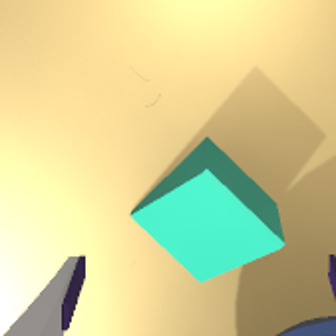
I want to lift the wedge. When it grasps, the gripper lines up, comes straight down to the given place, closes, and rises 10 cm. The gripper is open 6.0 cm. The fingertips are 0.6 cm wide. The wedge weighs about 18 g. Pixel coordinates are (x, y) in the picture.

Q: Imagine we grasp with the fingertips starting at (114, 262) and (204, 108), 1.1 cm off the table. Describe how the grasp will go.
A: It slips out as the fingers close.
